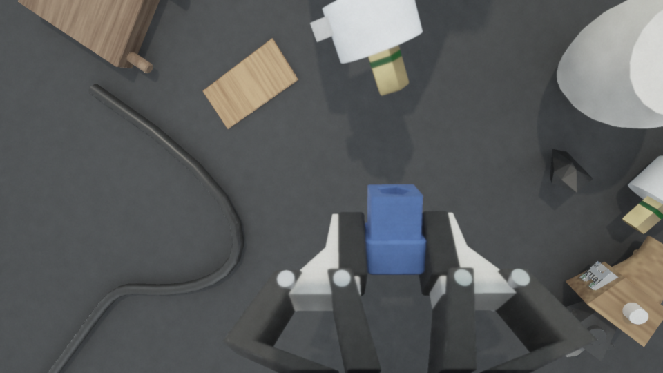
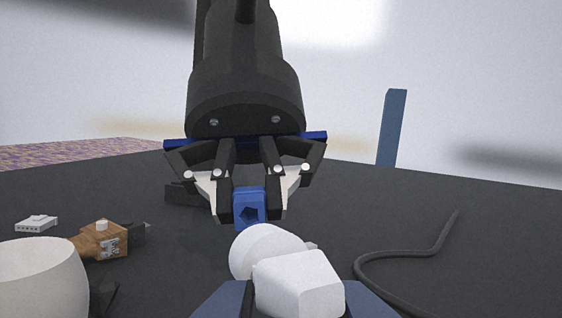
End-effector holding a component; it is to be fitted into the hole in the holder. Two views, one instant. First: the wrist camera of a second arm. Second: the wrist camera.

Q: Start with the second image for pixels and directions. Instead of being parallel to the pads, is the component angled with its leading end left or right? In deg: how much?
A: 24° left

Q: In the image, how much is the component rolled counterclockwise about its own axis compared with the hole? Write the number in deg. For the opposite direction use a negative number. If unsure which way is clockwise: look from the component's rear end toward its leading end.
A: -3

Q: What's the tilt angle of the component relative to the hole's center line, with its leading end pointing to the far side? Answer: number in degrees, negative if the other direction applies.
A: 12

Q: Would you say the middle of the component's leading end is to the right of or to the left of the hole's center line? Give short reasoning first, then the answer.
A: Leading end at [250, 246], hole at [249, 216]
Gap along the axis ≈ 29.4 mm
Pushed straight in, it lands at [251, 218]
Its miss has a component of 1.9 px right
Scale that way ≈ 2.1 px/mm
Offset = 1.9 / 2.1 = 0.9 mm
So: right

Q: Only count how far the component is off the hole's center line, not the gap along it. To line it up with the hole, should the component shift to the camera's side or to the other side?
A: the camera's side

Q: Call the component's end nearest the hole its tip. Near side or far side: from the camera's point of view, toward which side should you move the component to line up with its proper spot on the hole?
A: Near side
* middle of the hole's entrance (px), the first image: [393, 190]
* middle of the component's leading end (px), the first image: [393, 89]
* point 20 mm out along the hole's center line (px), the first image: [395, 123]
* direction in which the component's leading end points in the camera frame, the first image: [0.35, 0.85, 0.38]
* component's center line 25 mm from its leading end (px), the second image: [275, 266]
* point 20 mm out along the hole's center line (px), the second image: [248, 233]
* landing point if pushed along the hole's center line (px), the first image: [390, 189]
